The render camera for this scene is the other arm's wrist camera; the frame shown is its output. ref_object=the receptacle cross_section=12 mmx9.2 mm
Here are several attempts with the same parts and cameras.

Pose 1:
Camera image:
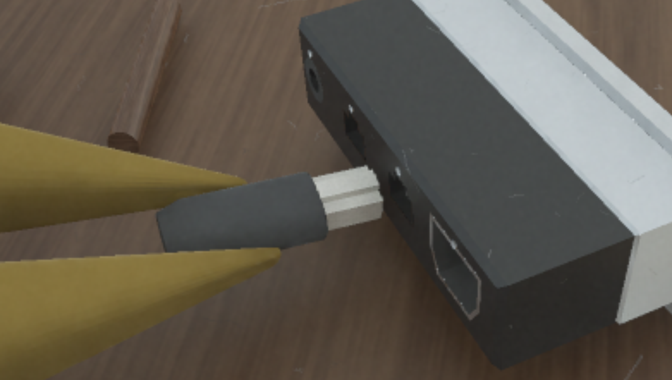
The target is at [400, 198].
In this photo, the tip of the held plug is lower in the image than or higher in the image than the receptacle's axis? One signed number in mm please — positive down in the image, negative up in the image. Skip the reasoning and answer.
-3.7
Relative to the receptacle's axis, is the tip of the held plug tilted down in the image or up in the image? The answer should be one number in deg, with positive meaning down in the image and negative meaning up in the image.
6
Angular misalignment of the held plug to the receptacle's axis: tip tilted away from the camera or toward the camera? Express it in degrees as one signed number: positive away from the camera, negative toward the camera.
0
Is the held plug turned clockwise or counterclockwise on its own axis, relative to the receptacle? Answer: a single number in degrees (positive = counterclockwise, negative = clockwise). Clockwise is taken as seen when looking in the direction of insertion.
-10
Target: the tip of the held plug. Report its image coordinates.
[374, 191]
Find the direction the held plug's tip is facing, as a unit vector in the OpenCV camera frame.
[0.93, -0.25, 0.26]
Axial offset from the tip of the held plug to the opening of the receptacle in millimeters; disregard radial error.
2.8 mm

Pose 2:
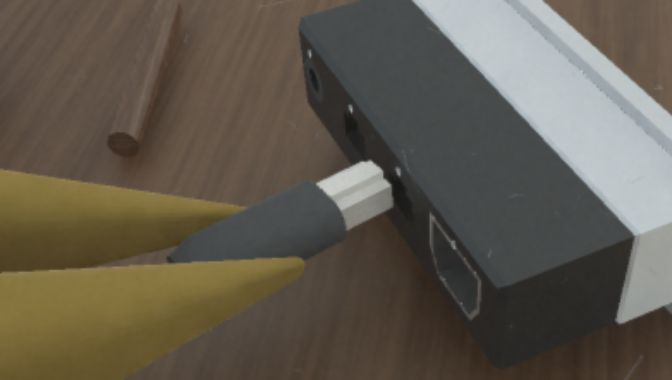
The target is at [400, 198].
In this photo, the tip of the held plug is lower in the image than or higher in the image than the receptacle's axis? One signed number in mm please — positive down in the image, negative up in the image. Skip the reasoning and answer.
-5.1
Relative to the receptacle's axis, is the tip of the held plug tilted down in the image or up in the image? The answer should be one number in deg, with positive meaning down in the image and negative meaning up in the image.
-7
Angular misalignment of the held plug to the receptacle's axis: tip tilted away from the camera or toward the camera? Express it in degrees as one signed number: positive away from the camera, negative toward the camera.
8
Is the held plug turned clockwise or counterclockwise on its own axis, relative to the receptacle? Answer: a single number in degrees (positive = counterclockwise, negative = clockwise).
2
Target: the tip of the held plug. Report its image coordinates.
[378, 183]
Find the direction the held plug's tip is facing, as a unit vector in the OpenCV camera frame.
[0.81, -0.45, 0.37]
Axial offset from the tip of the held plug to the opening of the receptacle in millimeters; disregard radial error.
3.5 mm

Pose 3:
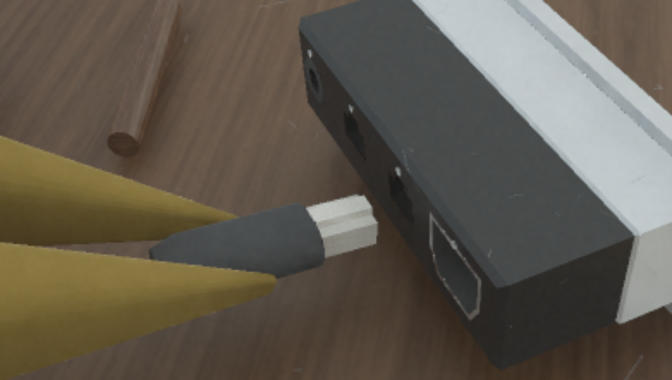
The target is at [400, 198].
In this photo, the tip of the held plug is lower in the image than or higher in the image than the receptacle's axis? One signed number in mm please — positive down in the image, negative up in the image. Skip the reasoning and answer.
1.9
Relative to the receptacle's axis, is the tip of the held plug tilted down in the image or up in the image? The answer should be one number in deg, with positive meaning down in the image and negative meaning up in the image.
4
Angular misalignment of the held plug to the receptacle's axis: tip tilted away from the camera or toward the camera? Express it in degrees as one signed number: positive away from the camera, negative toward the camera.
5
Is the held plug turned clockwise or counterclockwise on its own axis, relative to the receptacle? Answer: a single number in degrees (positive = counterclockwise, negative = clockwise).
1
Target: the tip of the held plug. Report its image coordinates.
[367, 218]
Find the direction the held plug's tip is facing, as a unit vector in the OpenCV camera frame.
[0.90, -0.27, 0.34]
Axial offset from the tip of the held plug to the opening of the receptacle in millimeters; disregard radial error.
6.9 mm

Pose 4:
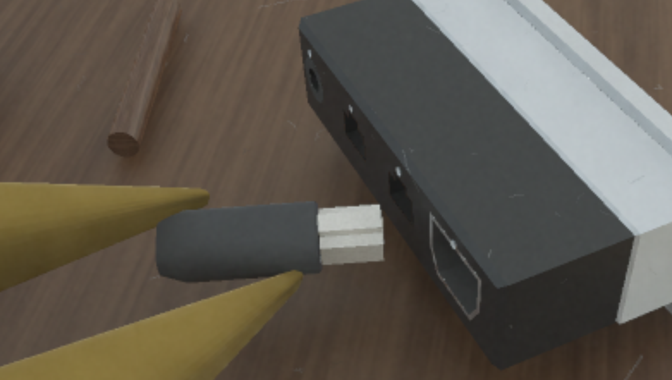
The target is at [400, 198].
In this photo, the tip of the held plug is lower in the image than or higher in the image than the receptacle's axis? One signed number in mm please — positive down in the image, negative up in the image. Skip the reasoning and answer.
6.0
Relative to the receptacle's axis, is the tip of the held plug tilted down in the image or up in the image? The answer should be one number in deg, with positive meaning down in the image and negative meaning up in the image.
16
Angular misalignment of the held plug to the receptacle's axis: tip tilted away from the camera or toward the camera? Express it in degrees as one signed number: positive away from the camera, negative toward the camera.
-15
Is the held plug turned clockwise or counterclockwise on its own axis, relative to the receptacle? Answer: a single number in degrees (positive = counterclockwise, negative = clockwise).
-9
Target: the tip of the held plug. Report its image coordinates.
[382, 232]
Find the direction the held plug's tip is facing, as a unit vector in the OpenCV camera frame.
[1.00, -0.07, 0.01]
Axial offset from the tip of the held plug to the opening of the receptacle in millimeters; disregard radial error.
7.2 mm

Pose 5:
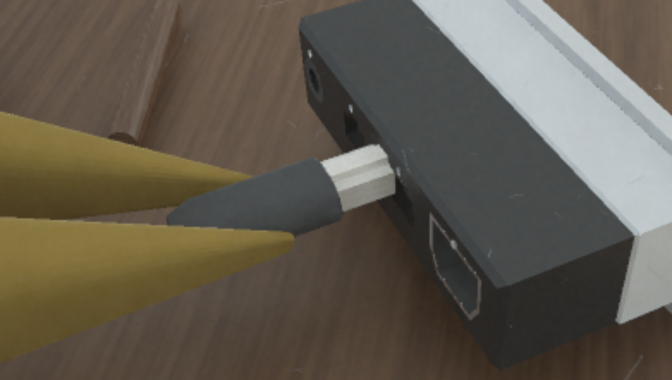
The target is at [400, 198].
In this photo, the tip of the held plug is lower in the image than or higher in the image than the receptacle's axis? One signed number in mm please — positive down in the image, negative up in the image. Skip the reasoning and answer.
-8.1
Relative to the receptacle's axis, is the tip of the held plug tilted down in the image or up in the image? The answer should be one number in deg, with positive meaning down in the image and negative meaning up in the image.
0
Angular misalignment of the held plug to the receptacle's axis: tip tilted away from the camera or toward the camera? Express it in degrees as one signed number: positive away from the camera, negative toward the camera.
0
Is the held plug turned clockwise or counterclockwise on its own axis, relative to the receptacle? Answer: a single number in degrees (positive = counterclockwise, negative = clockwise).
0
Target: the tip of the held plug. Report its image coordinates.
[385, 168]
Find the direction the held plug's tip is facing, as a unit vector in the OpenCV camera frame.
[0.90, -0.35, 0.25]
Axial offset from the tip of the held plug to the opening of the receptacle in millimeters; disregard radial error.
0.2 mm

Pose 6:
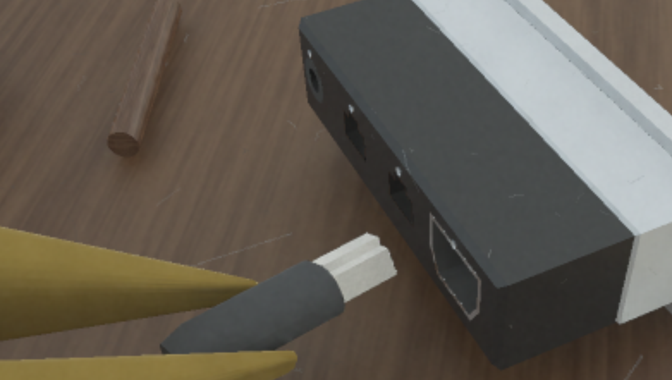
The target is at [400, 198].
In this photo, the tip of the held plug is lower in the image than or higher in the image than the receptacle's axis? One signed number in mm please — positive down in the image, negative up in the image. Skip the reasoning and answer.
10.9
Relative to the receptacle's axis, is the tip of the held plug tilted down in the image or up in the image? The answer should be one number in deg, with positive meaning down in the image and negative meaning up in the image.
-7
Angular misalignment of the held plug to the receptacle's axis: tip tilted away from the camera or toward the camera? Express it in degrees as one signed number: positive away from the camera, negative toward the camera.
7
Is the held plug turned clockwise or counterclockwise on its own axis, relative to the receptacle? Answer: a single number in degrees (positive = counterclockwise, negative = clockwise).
27
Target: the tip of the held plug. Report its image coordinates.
[380, 256]
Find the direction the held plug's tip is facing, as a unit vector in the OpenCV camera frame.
[0.82, -0.46, 0.35]
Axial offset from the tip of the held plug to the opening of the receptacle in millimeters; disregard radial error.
11.8 mm

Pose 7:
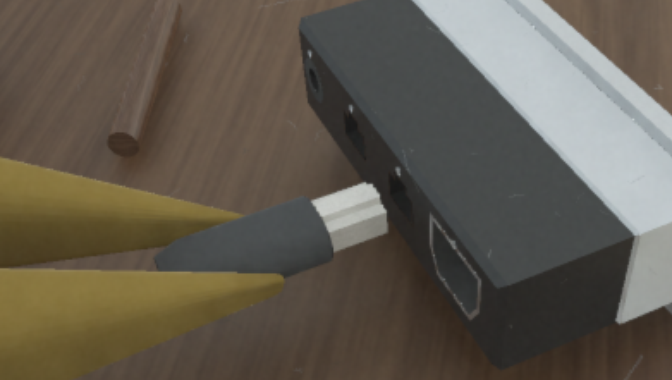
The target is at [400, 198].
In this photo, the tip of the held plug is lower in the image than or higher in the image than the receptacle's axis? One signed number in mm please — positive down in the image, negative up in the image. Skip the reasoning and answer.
0.0
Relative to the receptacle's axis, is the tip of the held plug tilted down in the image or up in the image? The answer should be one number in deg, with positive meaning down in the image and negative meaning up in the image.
0
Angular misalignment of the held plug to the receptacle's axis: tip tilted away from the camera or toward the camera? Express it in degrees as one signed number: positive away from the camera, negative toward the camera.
0
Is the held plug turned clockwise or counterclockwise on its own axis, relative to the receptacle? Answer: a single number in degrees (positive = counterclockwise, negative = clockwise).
0
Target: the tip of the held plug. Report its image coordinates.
[377, 207]
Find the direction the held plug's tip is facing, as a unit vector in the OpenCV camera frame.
[0.90, -0.35, 0.25]
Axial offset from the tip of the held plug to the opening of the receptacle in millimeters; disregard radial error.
6.1 mm

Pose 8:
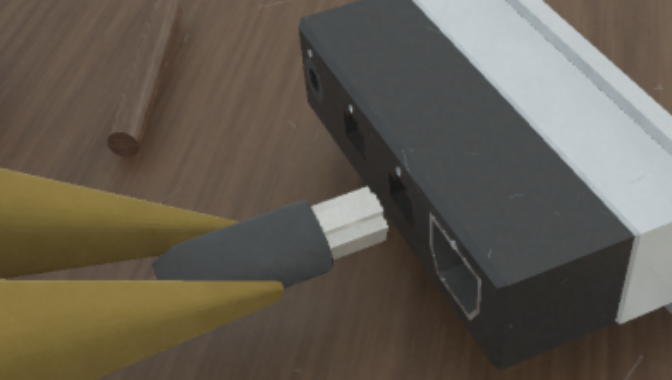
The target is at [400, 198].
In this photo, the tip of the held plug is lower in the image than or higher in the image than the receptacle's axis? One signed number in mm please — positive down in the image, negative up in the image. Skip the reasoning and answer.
1.4
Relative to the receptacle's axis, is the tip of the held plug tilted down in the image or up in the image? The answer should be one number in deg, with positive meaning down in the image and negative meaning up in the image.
0
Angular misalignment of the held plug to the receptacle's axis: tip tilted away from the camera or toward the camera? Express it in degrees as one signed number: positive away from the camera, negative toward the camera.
0
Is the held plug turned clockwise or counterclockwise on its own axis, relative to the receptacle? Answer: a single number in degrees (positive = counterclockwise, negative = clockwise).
-19
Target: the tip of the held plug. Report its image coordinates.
[377, 213]
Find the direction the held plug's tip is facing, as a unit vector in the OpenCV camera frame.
[0.90, -0.35, 0.24]
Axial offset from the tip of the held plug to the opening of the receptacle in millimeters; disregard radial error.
7.0 mm
